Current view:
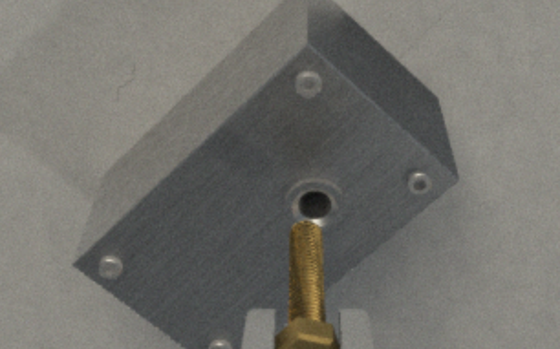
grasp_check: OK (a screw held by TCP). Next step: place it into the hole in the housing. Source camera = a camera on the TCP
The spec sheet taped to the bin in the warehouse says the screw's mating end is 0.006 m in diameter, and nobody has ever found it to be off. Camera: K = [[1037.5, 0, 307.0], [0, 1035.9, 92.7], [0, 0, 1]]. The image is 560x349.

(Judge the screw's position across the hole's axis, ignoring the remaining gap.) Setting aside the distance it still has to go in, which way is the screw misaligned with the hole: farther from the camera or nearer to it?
Nearer

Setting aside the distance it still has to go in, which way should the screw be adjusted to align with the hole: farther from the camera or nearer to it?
Farther

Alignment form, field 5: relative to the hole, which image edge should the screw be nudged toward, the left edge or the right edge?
Right edge

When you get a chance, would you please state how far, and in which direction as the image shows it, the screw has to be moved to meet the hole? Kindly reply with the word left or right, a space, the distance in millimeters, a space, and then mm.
right 1.7 mm

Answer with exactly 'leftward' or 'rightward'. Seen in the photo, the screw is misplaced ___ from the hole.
leftward
